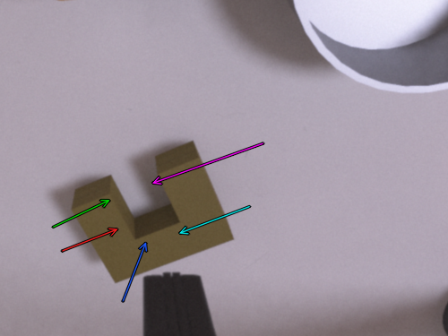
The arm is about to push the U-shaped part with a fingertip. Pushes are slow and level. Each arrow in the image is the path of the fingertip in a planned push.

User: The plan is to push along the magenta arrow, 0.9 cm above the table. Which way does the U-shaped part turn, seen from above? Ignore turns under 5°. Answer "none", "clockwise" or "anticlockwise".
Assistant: anticlockwise
